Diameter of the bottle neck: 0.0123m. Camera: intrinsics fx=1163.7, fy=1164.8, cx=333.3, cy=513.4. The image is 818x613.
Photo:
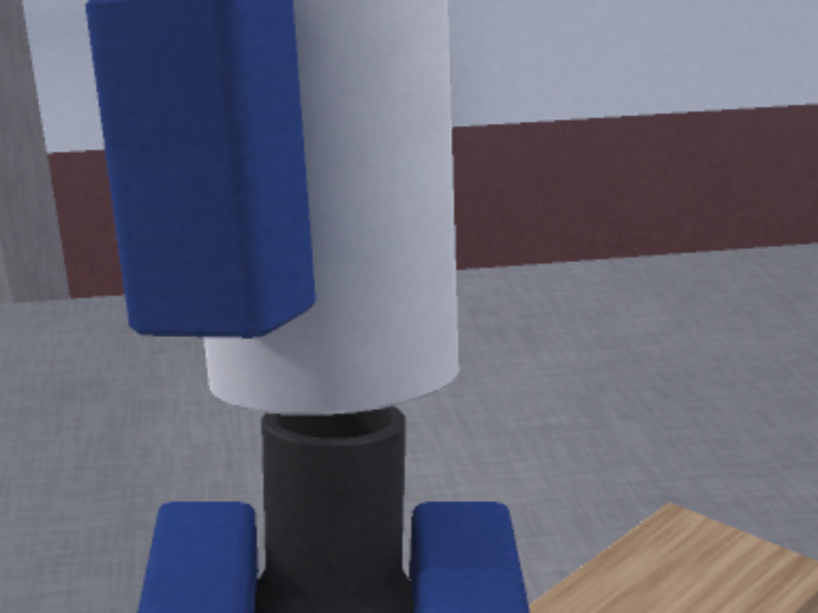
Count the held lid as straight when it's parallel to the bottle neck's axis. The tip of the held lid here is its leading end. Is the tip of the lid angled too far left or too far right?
Too far right

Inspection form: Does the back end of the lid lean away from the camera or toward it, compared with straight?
The back end leans 3° away from the camera.

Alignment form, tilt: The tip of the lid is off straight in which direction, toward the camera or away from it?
The tip is off straight by 3° toward the camera.

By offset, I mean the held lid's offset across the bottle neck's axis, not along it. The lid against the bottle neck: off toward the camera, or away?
toward the camera

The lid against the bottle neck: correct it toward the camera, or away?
away
